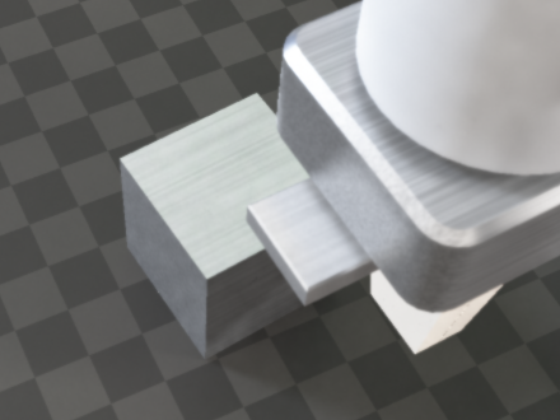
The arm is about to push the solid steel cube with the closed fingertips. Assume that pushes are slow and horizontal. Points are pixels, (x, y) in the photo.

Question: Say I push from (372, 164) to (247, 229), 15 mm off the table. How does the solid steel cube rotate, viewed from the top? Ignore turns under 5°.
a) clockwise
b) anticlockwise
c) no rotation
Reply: c
